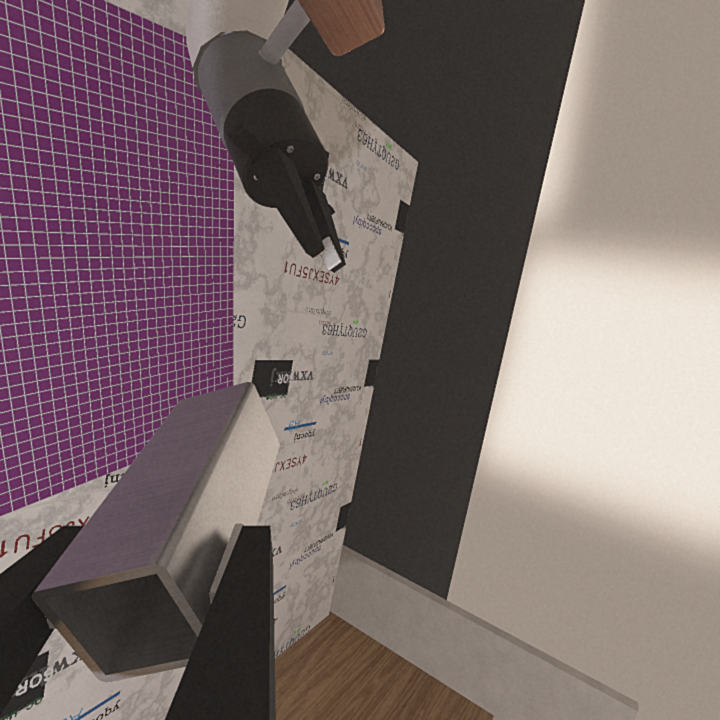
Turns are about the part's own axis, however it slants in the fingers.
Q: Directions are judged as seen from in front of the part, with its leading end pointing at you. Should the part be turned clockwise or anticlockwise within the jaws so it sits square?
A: anticlockwise
